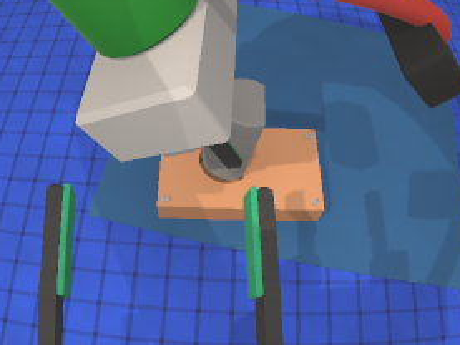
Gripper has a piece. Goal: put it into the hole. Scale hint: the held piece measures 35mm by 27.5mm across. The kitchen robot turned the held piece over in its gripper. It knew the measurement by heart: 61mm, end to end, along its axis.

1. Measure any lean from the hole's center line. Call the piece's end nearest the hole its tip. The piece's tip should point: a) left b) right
b

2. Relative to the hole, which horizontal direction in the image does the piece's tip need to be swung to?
Right

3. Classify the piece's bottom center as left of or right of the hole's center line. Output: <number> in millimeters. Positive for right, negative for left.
0.5

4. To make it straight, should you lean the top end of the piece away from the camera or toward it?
toward

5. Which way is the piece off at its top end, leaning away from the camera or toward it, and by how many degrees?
Away from the camera, 2.7°

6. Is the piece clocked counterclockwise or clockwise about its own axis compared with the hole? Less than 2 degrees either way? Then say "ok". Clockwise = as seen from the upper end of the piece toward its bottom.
Clockwise

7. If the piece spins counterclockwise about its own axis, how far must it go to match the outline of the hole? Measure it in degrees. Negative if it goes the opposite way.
3.8
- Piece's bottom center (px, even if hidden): (227, 157)
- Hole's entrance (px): (226, 158)
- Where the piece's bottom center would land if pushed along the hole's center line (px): (227, 159)
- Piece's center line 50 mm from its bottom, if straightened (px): (232, 113)
